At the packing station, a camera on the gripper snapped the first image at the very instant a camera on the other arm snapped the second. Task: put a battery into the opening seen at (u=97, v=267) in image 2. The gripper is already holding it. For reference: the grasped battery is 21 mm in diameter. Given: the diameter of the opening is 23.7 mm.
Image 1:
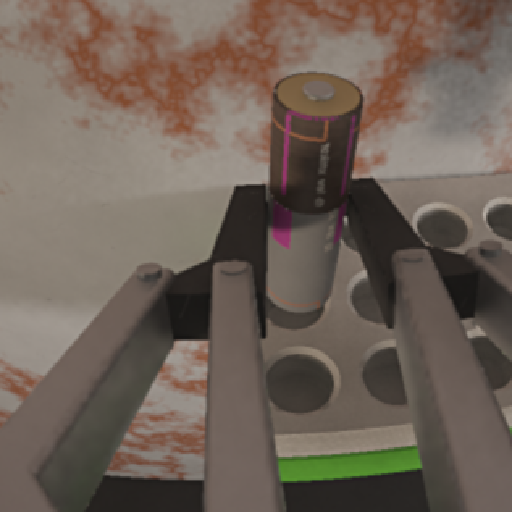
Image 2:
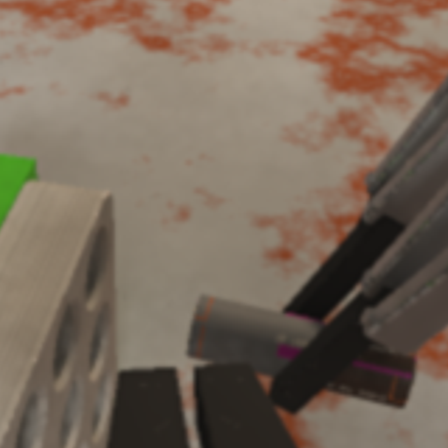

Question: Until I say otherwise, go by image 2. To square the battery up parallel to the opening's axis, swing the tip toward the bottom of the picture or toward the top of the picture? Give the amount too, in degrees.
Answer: Down, 4.1°
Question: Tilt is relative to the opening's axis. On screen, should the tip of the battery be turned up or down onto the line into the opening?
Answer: down
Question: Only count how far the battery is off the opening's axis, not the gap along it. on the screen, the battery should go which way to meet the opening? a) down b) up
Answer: b
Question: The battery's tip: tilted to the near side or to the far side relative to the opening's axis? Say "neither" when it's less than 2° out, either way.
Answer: neither
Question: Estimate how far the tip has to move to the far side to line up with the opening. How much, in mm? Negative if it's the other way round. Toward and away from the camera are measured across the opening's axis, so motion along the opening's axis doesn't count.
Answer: -12.7
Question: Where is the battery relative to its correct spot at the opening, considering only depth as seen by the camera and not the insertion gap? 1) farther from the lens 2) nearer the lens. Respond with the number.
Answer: 1
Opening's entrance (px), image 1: (299,380)
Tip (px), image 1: (298,286)
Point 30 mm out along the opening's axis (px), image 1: (301,340)
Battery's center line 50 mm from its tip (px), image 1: (311,162)
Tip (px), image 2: (194,325)
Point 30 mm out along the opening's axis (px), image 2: (190,282)
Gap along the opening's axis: 32.0 mm
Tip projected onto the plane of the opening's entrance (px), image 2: (98,309)
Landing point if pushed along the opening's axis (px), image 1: (297,335)
